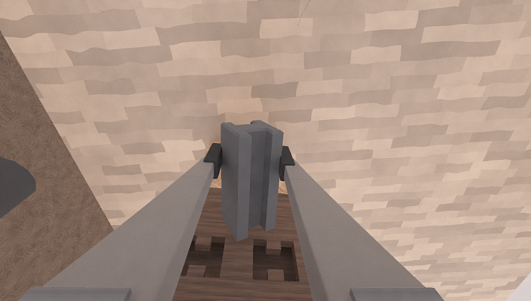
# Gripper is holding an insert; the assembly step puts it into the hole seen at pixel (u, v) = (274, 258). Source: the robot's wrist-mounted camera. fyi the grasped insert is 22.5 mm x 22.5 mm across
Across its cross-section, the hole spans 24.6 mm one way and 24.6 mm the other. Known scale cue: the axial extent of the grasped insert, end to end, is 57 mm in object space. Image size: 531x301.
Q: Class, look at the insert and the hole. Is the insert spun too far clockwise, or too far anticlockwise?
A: anticlockwise
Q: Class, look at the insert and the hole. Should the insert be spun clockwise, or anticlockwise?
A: clockwise
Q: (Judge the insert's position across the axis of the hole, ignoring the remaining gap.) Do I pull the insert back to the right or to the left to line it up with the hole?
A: right
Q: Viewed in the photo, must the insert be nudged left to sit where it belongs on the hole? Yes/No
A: No
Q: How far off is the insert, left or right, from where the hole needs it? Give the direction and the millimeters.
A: 18.8 mm left
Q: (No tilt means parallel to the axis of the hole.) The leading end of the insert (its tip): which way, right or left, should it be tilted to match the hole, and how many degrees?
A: Left, 5°
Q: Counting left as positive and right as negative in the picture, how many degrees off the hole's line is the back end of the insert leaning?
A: 5°
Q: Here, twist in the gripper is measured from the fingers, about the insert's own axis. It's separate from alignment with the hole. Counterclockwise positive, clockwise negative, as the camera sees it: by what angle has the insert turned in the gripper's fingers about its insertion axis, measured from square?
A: 27°
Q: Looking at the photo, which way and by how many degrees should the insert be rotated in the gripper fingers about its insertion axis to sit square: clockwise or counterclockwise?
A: clockwise, 27°
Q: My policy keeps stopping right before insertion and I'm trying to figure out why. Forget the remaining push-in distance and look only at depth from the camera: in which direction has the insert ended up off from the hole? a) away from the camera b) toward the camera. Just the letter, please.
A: a
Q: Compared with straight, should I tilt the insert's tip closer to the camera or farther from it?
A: Farther from the camera.
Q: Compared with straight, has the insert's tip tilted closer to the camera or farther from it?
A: Closer to the camera.
